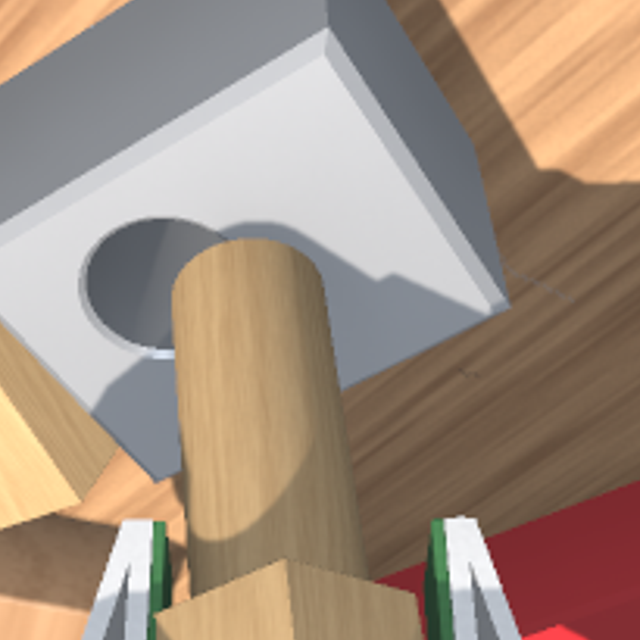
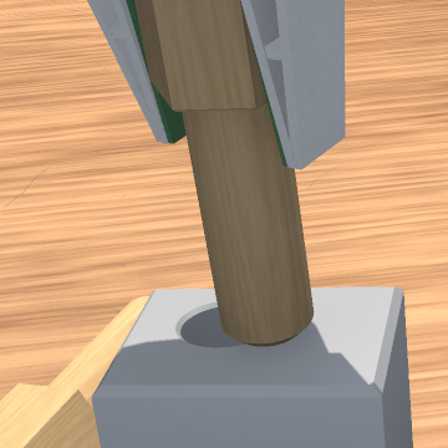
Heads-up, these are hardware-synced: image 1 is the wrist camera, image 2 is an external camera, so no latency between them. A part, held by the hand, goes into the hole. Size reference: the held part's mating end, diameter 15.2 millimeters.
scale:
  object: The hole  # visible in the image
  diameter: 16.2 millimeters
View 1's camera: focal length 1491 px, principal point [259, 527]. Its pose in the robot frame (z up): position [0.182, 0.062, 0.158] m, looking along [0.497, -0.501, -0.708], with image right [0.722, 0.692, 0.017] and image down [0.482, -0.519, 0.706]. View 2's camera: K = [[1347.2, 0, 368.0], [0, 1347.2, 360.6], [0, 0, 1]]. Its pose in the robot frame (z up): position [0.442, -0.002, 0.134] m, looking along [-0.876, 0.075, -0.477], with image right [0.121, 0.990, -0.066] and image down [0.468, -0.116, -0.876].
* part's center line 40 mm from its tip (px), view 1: [281, 608]
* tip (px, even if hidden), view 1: [246, 284]
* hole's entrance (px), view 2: [228, 322]
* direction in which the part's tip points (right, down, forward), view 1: [-0.08, -0.78, 0.62]
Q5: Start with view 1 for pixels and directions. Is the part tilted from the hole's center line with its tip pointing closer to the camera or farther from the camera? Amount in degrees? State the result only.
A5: closer, 6.3 degrees
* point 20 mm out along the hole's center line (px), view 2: [213, 211]
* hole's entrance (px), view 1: [165, 290]
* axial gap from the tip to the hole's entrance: 0.9 mm
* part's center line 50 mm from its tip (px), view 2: [222, 37]
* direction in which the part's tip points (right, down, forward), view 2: [0.09, 0.81, 0.58]
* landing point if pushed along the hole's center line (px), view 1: [246, 279]
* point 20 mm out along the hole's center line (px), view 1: [159, 420]
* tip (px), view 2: [269, 326]
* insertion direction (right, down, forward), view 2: [0.07, 0.88, 0.48]
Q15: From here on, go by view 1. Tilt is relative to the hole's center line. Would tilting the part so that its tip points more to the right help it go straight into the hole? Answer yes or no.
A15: yes
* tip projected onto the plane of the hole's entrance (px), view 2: [269, 331]
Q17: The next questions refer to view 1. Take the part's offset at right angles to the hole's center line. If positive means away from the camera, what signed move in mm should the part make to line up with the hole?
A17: +1.6 mm
